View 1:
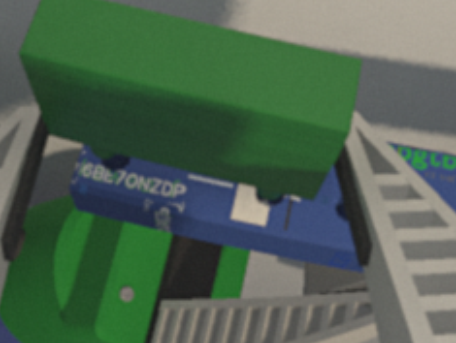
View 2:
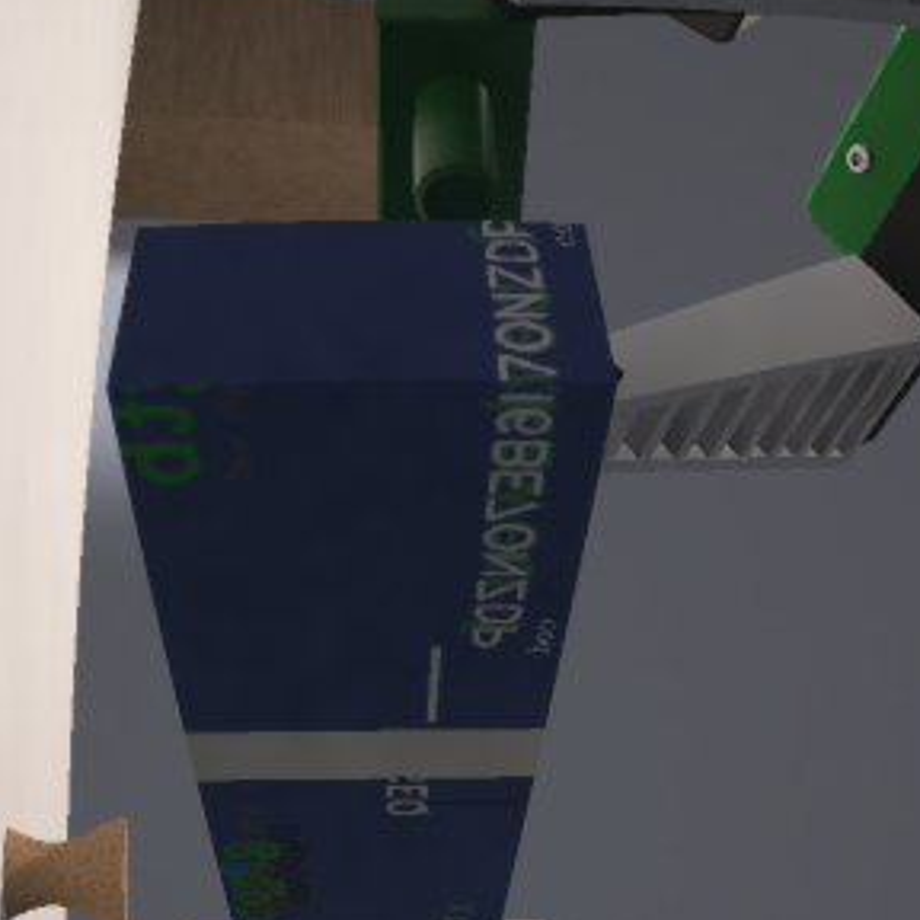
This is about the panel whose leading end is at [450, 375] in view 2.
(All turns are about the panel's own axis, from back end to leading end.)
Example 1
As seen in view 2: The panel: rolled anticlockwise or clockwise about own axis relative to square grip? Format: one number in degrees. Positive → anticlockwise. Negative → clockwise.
14
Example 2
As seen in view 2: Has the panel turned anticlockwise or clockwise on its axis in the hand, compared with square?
anticlockwise
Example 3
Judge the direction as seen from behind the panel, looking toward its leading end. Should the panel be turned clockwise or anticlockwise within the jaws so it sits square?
anticlockwise
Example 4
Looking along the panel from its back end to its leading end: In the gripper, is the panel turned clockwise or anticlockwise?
clockwise
